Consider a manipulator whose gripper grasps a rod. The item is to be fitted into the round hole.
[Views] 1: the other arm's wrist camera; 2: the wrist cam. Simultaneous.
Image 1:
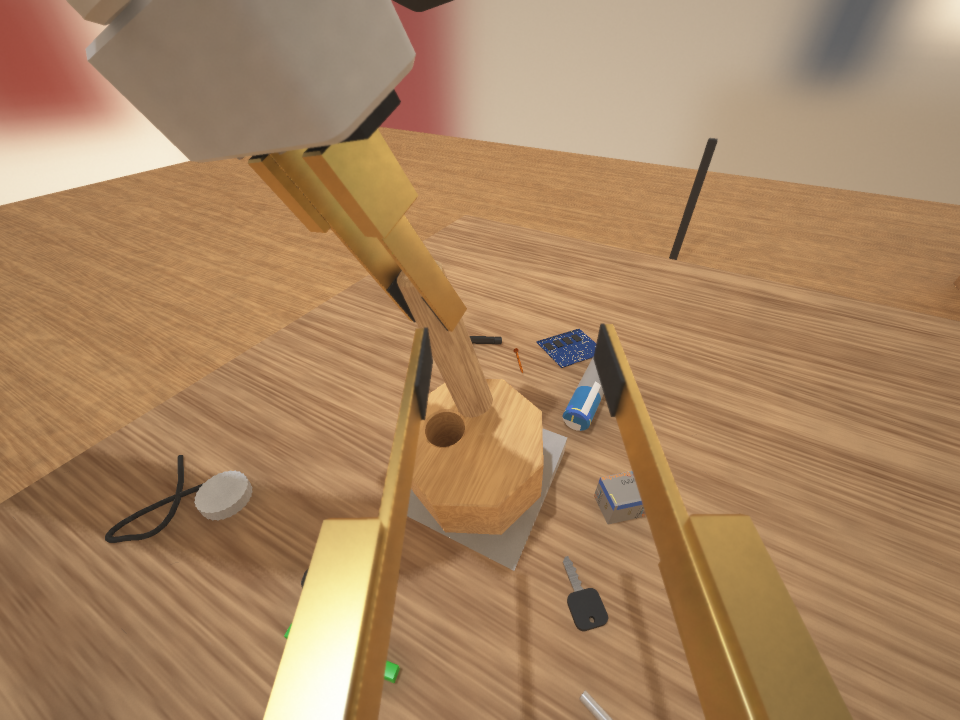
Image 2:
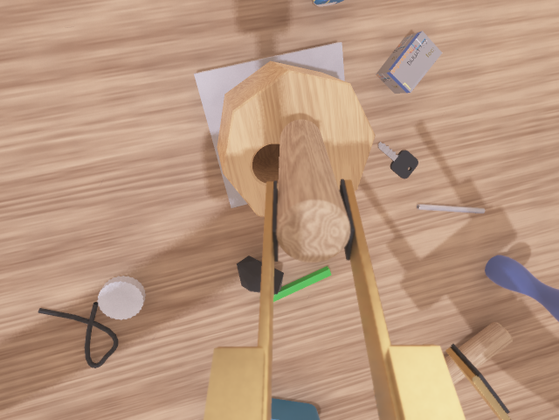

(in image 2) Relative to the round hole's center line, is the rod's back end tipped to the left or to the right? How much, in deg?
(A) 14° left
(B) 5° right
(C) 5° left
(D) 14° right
A

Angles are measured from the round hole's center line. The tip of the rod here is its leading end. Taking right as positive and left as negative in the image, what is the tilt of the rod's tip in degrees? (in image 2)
14°

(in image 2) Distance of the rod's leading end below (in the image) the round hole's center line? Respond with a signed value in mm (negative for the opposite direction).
-23.1

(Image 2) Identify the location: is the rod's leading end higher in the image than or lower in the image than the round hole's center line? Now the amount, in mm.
Higher, 23.1 mm

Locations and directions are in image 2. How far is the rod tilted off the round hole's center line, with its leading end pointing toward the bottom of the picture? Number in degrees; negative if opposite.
0
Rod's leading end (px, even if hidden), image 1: (475, 404)
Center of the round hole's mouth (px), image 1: (444, 427)
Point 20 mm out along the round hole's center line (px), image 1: (440, 414)
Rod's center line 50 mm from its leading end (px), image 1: (455, 357)
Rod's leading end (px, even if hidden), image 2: (300, 139)
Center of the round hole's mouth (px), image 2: (273, 165)
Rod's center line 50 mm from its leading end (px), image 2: (304, 167)
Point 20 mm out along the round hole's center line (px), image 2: (280, 175)
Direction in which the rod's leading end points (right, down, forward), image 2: [0.01, -0.48, 0.88]
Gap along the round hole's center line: 16.0 mm
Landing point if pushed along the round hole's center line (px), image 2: (294, 132)
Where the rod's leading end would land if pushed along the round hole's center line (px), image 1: (477, 415)

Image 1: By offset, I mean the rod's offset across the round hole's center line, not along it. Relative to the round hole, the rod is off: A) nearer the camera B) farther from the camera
B

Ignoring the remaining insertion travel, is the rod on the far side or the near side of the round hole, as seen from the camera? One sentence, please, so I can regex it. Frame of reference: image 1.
It is on the far side.

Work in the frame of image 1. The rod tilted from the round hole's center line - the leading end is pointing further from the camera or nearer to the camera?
Nearer

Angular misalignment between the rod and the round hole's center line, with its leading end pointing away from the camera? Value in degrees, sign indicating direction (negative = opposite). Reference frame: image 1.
-10
